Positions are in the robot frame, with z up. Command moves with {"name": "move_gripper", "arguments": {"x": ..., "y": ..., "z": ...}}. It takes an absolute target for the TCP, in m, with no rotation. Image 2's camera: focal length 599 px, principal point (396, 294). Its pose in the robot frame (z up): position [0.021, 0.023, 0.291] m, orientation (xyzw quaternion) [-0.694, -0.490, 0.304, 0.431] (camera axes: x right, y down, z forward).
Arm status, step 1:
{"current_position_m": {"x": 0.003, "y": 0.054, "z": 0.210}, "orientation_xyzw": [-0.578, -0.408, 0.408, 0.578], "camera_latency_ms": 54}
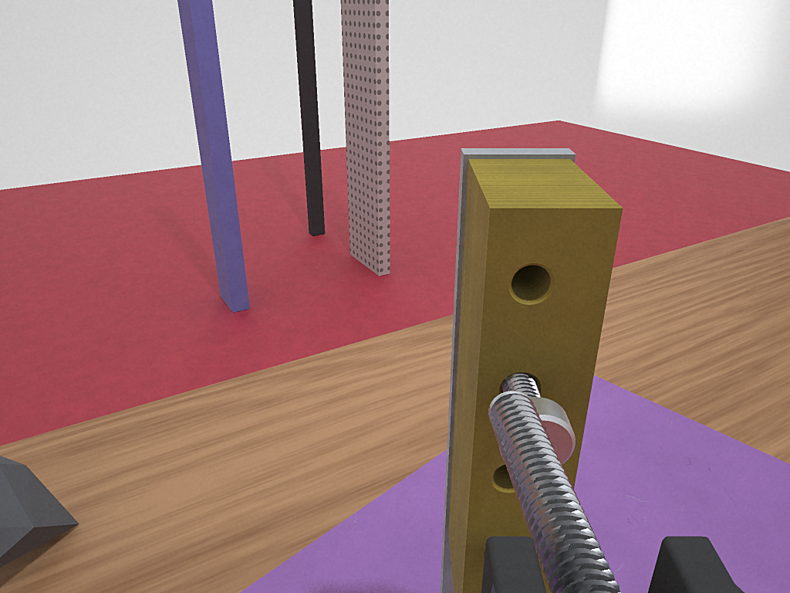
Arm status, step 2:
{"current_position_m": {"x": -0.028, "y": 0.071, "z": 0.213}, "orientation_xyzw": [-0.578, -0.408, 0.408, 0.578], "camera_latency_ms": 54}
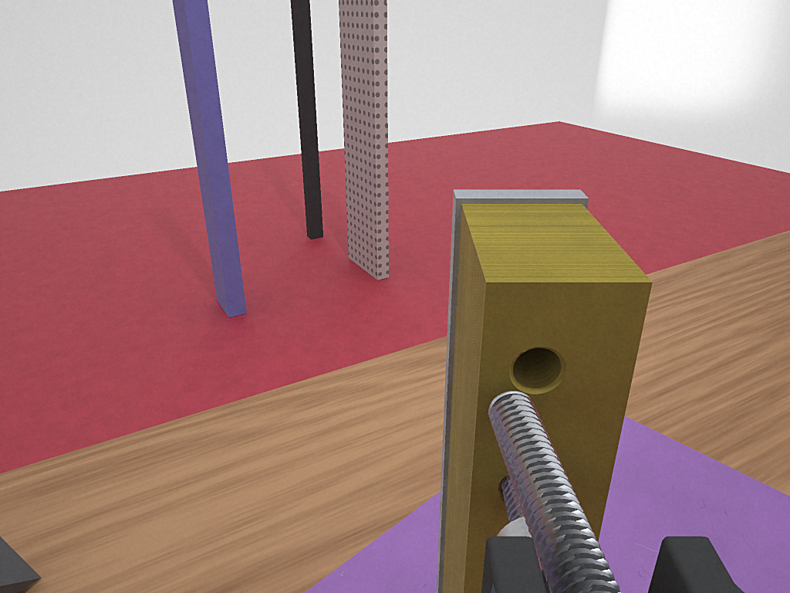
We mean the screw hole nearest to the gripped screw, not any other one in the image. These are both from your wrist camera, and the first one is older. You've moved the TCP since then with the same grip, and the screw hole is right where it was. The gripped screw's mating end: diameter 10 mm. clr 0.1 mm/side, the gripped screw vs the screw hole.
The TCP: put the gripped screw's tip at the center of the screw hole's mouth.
{"name": "move_gripper", "arguments": {"x": -0.029, "y": 0.077, "z": 0.221}}

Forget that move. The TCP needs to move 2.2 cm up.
{"name": "move_gripper", "arguments": {"x": -0.028, "y": 0.071, "z": 0.235}}

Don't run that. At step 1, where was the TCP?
{"x": 0.003, "y": 0.054, "z": 0.210}
